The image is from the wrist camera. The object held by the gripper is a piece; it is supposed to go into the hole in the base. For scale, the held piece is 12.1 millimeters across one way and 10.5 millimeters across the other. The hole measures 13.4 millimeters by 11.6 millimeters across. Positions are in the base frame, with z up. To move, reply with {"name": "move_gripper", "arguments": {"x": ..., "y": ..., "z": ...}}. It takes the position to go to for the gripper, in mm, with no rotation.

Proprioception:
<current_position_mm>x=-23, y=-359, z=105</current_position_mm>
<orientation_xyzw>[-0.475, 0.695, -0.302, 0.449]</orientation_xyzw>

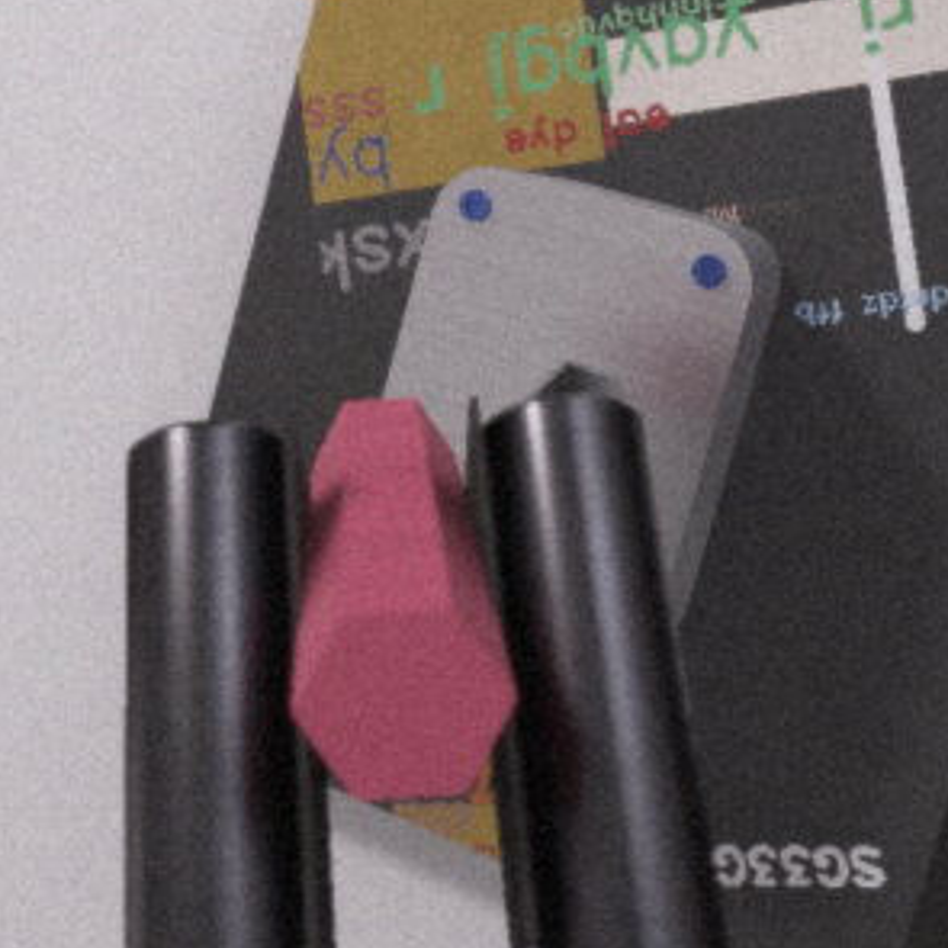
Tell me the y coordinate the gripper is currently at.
-359 mm
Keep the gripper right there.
{"name": "move_gripper", "arguments": {"x": -23, "y": -359, "z": 105}}
